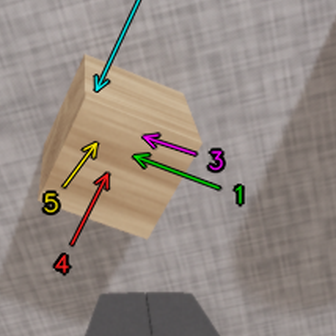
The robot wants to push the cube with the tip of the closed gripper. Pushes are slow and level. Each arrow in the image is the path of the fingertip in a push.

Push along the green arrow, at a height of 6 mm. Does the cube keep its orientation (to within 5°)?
No
